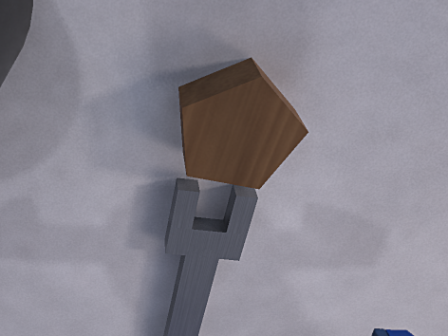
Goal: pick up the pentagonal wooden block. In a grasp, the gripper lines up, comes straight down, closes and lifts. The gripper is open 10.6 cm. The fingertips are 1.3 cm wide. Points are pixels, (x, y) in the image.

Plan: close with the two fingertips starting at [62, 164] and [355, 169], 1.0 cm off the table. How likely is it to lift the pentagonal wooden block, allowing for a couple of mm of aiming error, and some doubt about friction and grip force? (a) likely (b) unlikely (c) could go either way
c
